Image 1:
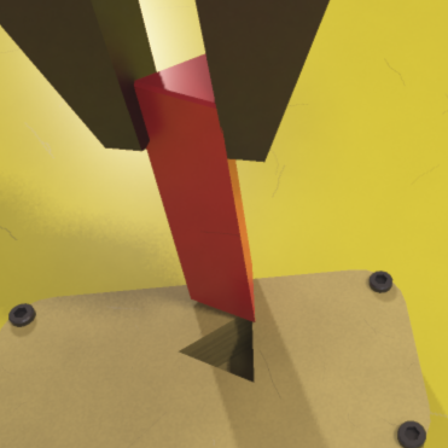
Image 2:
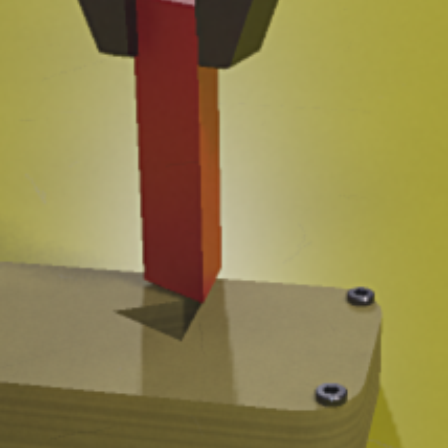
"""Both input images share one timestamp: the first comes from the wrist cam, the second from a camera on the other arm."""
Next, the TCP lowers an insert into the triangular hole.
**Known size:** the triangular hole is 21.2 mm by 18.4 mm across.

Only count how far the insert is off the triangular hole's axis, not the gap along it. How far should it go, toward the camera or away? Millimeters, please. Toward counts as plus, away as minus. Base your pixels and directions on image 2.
+14.0 mm
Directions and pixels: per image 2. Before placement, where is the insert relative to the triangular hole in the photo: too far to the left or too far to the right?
It's too far to the right.
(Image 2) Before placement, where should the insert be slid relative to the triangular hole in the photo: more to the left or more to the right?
It should be slid more to the left.
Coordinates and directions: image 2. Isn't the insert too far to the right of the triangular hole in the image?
Yes
